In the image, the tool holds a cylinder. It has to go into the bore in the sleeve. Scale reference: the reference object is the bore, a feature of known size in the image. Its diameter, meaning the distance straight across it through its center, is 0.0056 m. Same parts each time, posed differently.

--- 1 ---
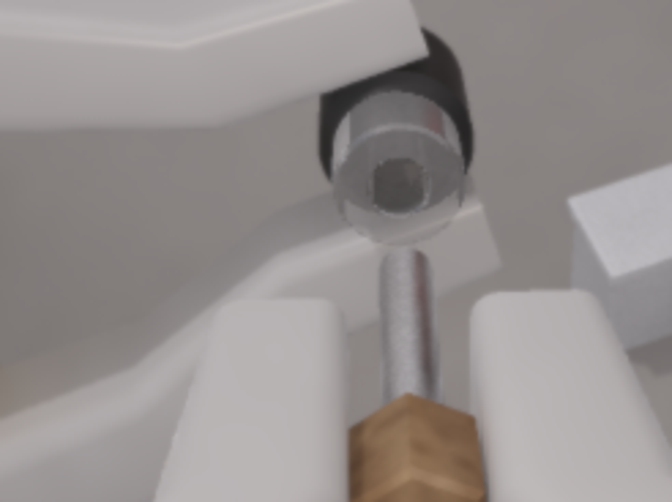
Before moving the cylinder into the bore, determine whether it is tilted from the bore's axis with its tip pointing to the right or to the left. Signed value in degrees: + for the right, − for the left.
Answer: 0.6

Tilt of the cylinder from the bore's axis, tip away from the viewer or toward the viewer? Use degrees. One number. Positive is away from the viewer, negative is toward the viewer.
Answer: 1.6

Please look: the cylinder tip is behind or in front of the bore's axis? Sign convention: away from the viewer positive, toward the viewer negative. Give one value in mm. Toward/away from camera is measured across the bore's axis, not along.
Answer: 1

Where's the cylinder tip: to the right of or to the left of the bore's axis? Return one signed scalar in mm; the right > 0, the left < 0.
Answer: 0
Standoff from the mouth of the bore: 13 mm

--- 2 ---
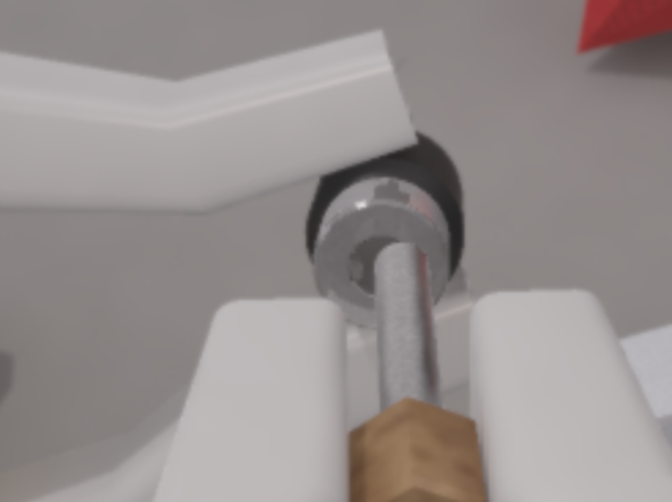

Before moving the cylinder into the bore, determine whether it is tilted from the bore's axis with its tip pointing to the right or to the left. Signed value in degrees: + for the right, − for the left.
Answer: -4.5

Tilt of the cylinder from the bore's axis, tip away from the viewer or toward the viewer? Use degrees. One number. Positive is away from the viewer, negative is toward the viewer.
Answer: -10.4

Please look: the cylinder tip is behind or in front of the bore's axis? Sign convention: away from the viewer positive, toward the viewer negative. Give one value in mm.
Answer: -3

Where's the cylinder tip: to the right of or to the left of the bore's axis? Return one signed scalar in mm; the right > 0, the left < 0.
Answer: 2
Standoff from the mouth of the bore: 7 mm

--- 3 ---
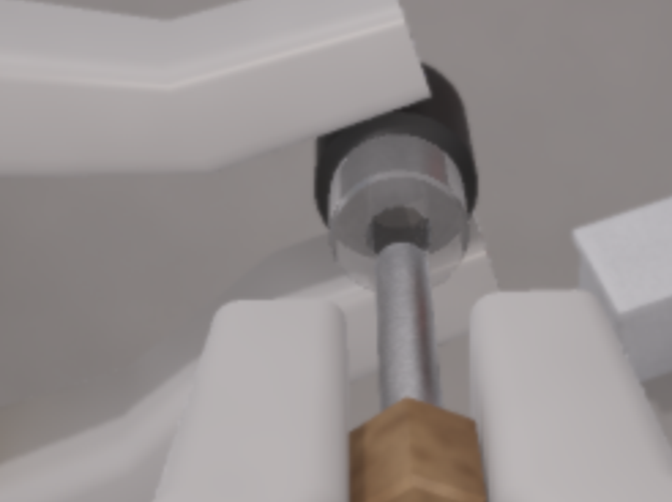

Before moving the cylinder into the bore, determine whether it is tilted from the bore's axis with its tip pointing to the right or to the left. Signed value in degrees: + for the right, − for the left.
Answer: 0.0

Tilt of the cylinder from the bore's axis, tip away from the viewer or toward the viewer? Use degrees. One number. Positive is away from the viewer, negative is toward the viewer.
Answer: 0.0

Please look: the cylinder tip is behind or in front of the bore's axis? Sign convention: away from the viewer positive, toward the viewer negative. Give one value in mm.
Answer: 0

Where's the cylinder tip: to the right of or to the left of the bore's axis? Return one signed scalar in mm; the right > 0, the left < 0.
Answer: 0
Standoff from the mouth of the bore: 5 mm

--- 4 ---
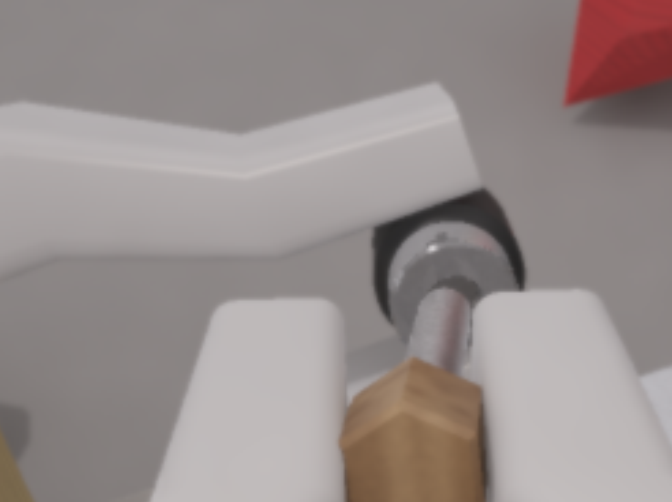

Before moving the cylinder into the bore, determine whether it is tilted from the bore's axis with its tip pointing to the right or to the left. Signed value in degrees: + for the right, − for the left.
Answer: 6.3

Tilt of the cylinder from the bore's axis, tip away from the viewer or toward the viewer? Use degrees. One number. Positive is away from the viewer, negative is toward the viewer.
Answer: 2.4

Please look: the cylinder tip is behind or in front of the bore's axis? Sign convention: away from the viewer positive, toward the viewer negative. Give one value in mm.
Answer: -3

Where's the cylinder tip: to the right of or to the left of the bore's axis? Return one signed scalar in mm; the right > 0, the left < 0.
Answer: -1
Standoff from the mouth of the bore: 11 mm

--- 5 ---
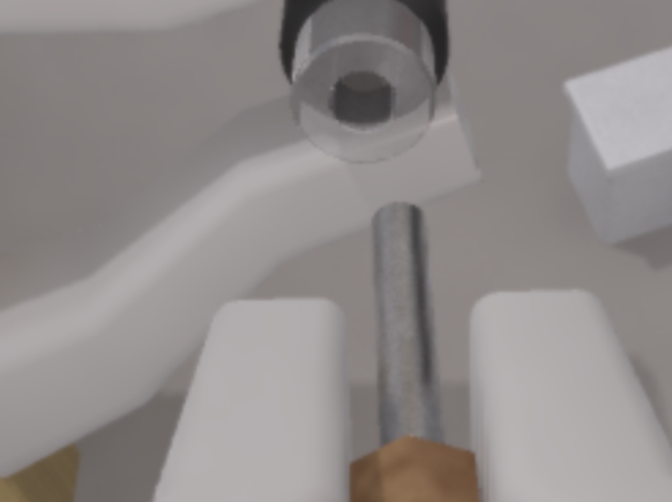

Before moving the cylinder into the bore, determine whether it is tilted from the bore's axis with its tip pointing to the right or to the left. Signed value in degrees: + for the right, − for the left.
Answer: -1.8

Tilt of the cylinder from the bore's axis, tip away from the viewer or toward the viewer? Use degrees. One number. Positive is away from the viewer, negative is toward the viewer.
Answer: -7.2

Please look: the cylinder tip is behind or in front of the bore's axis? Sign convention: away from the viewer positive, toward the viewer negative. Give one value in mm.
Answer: 6

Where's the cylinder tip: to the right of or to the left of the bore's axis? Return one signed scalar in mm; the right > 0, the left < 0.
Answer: 3
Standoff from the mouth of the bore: 9 mm

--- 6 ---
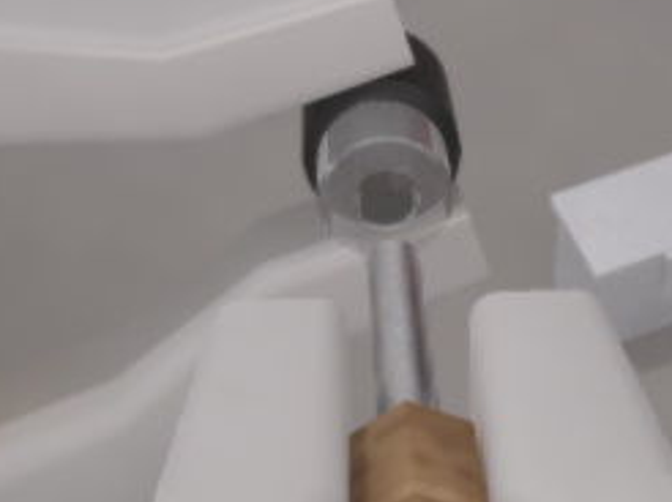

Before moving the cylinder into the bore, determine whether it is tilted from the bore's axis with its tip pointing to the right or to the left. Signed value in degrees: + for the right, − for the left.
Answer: 0.0

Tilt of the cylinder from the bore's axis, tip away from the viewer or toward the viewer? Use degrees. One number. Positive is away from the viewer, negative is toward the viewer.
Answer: 0.0

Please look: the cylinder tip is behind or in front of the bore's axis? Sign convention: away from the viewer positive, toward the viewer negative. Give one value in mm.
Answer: 0

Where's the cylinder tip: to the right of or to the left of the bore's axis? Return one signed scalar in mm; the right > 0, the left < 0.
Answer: 0
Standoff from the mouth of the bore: 10 mm

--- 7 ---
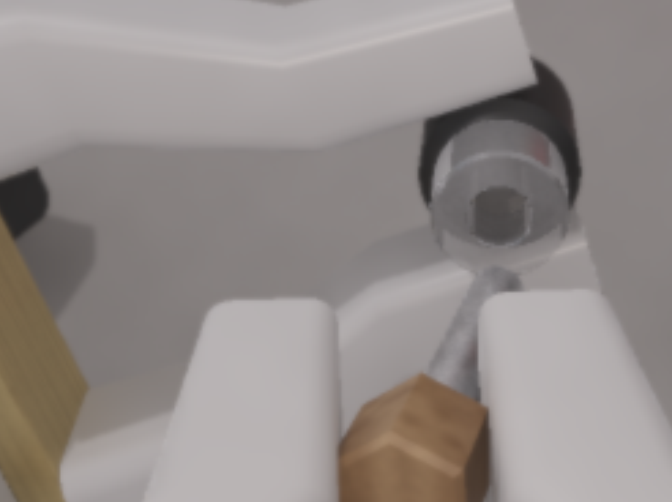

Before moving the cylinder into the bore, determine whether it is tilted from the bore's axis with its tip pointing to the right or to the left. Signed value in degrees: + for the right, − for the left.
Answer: 10.1

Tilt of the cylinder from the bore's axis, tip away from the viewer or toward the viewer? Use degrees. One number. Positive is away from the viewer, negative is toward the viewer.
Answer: 5.1

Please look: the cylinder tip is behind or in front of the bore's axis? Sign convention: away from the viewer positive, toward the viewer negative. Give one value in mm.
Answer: 3

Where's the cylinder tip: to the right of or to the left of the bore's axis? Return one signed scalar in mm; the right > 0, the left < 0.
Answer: 0
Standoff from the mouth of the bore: 8 mm

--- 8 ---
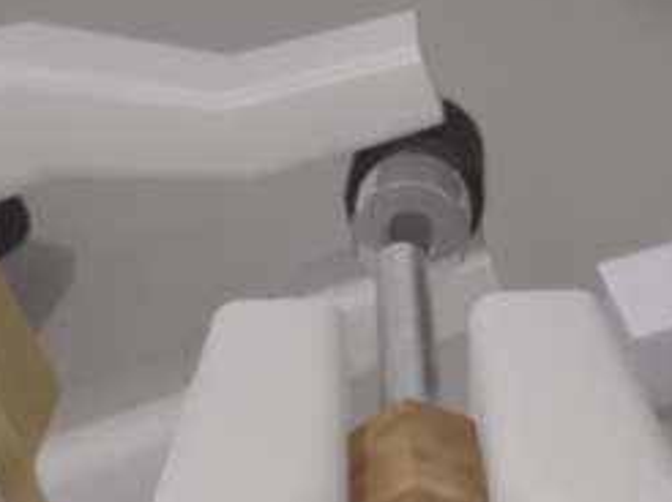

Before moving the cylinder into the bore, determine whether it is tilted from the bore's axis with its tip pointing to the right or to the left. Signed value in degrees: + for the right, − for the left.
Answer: -5.1

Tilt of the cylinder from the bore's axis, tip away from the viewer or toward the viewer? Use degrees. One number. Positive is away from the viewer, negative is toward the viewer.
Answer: -2.8

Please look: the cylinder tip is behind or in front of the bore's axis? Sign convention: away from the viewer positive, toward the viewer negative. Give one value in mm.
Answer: -9
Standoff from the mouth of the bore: 26 mm
